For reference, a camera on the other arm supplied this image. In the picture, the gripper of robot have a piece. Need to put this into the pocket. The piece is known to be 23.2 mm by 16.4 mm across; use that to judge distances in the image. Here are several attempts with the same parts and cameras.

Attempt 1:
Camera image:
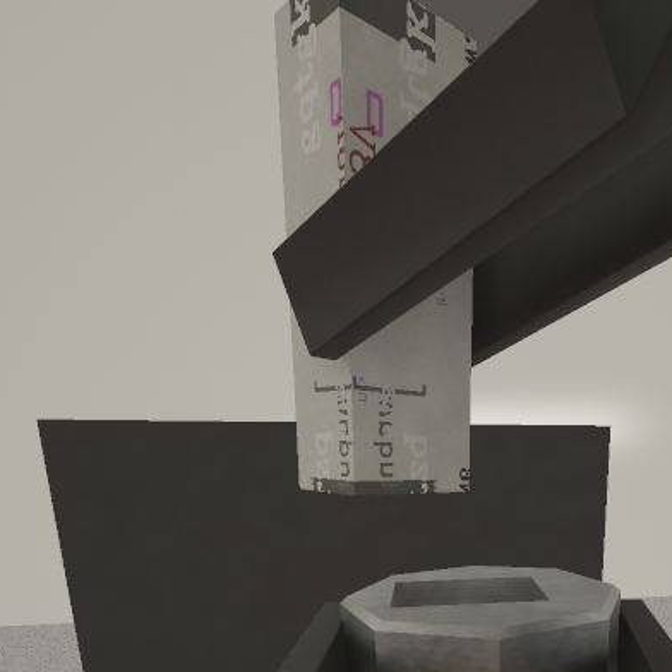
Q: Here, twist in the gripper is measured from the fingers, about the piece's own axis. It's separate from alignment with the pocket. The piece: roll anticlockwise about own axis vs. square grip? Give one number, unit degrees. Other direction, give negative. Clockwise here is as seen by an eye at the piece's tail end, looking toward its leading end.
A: -17
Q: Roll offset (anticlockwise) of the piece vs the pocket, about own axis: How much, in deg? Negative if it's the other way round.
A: +39
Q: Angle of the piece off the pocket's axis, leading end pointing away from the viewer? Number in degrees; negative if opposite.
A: 0
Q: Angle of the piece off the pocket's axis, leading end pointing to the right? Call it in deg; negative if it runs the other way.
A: -3

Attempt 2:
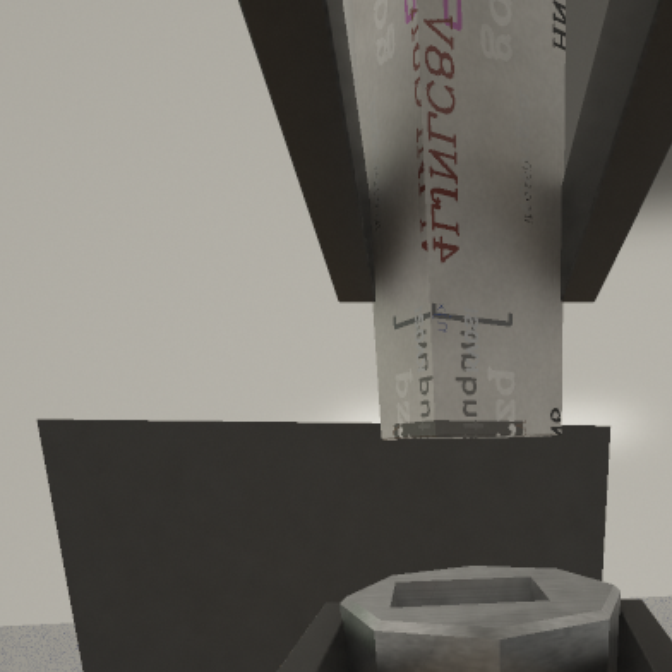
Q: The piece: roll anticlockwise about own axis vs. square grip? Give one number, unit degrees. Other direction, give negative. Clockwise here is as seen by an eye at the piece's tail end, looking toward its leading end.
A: +30
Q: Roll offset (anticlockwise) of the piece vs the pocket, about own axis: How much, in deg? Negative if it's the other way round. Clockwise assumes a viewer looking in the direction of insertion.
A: +30
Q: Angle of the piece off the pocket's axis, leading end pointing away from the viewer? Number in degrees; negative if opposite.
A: 0
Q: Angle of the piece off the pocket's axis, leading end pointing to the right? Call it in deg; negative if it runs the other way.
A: 0

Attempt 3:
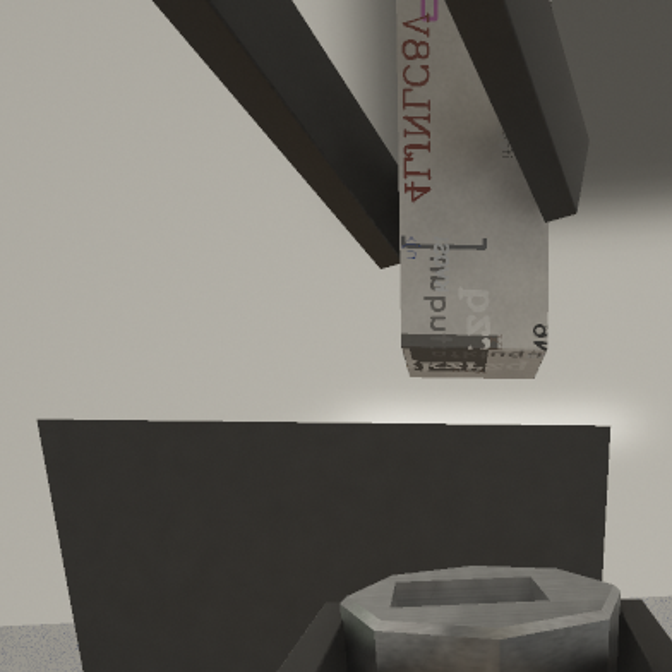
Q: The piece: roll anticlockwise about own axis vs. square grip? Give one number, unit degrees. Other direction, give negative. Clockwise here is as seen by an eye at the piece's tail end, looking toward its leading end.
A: +32
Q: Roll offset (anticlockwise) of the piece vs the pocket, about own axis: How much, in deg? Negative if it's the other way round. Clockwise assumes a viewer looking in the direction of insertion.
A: -3
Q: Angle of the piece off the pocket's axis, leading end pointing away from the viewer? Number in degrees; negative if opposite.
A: -10
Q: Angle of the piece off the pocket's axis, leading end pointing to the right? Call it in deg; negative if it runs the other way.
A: -1
